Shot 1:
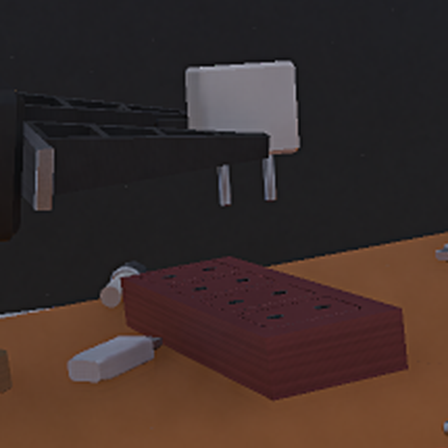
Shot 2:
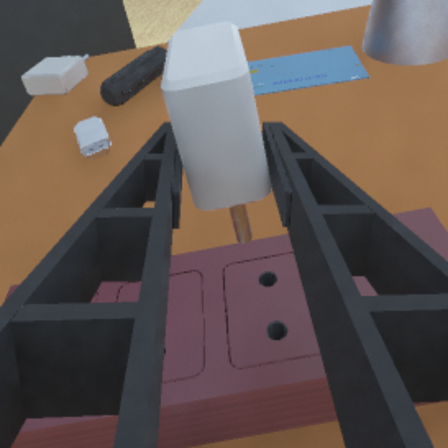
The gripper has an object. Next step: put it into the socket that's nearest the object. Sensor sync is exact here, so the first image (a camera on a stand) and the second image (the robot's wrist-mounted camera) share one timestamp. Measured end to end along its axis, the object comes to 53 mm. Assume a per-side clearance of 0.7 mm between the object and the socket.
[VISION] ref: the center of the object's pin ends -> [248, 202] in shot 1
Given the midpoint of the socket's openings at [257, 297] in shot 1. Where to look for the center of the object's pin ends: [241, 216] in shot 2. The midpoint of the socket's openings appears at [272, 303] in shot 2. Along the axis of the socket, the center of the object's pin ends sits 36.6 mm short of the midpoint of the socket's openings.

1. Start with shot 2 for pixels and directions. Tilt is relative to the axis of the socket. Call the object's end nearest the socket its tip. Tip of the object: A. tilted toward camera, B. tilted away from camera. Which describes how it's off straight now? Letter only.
A

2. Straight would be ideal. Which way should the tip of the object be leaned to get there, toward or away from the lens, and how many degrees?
Away from the lens, 4°

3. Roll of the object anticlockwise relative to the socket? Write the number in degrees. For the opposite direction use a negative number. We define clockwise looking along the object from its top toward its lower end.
0

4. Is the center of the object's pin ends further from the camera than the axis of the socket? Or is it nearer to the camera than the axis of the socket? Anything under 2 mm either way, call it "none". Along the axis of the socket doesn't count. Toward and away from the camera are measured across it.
further

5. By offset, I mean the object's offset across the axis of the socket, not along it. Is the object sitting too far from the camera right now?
Yes

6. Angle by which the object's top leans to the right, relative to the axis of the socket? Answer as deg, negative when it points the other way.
-1

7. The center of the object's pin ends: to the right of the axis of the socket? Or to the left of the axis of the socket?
left

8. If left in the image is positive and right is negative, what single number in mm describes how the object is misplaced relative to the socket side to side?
+4 mm
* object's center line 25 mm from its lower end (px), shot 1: [244, 138]
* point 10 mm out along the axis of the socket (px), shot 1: [254, 272]
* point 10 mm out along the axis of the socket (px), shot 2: [267, 282]
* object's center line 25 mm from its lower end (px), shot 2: [224, 143]
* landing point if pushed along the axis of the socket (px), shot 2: [260, 299]
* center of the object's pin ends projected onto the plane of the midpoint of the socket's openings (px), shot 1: [259, 294]
